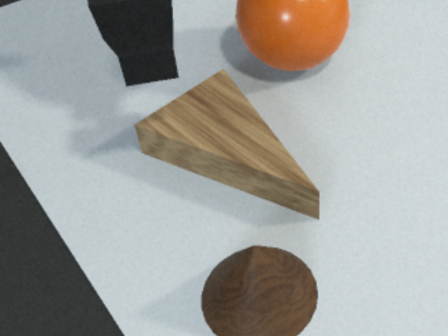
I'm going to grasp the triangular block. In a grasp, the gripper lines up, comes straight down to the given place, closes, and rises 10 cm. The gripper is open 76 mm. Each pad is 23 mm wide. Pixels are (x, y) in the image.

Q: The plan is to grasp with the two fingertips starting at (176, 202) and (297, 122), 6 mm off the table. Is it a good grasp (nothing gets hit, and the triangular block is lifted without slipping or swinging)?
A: Yes.
